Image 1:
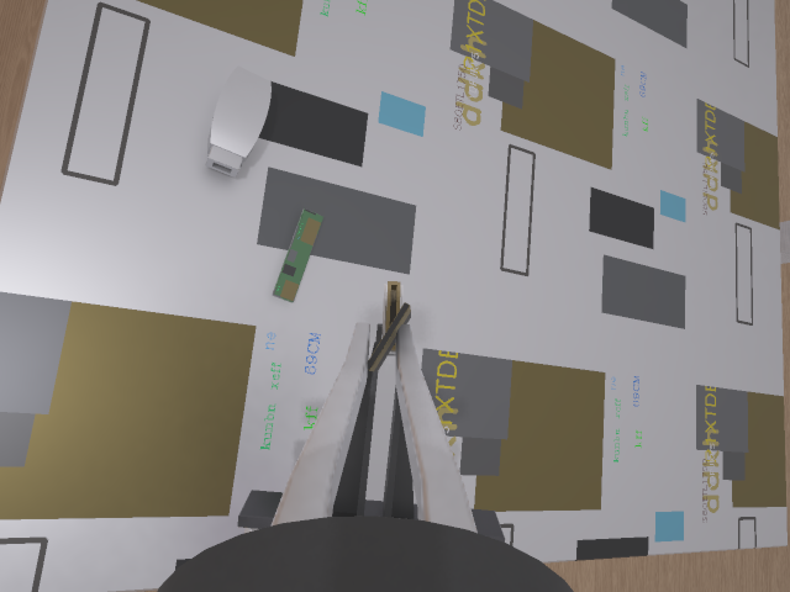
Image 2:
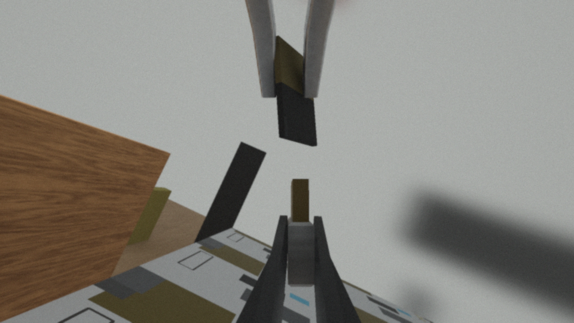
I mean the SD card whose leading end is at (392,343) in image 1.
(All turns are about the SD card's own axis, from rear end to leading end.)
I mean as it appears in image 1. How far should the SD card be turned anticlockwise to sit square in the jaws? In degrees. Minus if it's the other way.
29
